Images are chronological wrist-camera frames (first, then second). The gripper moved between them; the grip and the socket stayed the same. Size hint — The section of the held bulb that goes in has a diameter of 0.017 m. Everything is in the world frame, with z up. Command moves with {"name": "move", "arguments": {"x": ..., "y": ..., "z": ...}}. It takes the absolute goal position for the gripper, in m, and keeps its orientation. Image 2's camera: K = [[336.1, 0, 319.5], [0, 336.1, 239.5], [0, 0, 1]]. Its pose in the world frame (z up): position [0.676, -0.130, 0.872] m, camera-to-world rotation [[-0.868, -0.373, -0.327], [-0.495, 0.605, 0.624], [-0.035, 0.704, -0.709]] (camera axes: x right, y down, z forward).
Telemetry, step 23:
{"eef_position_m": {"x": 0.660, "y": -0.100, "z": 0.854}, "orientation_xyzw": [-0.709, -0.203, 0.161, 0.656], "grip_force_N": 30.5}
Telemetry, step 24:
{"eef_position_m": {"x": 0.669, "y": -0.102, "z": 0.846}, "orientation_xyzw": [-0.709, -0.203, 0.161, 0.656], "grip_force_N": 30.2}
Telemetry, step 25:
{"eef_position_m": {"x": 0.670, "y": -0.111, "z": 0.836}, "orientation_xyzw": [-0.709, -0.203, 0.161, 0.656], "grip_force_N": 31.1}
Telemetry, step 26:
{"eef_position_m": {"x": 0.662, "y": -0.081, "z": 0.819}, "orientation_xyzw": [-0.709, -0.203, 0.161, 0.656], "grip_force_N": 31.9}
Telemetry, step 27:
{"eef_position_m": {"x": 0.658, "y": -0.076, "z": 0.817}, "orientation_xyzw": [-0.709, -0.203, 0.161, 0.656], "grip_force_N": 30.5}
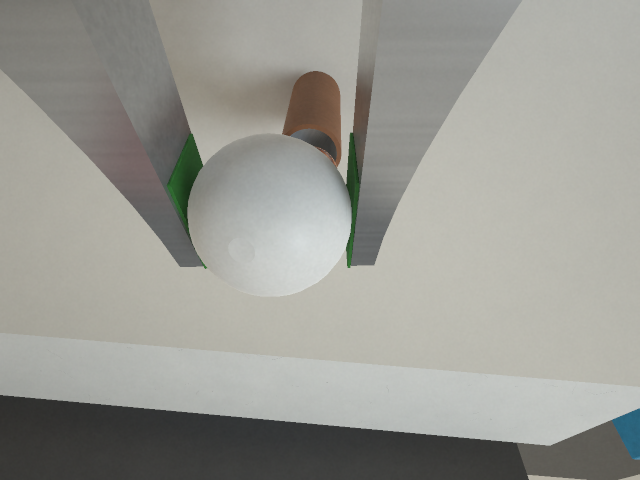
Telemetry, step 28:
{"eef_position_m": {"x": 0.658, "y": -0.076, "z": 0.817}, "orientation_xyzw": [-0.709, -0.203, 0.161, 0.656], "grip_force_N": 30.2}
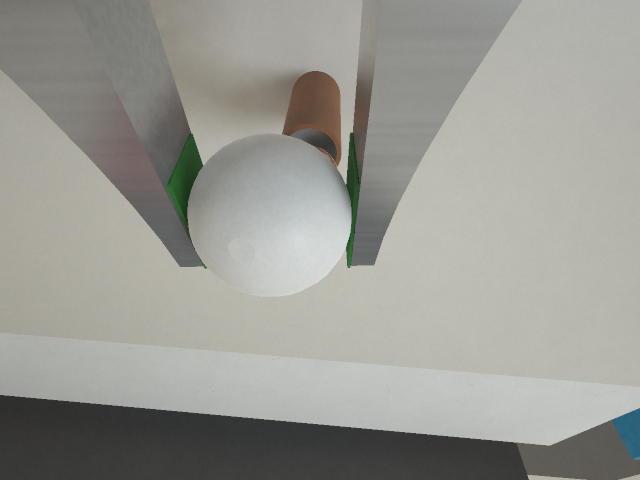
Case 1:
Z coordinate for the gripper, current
0.817
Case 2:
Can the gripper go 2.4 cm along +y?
{"name": "move", "arguments": {"x": 0.658, "y": -0.052, "z": 0.817}}
